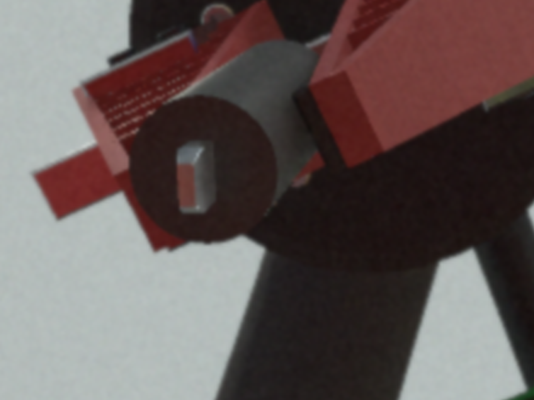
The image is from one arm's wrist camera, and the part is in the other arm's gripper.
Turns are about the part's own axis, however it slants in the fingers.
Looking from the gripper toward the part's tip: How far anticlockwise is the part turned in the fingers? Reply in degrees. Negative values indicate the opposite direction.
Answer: 24
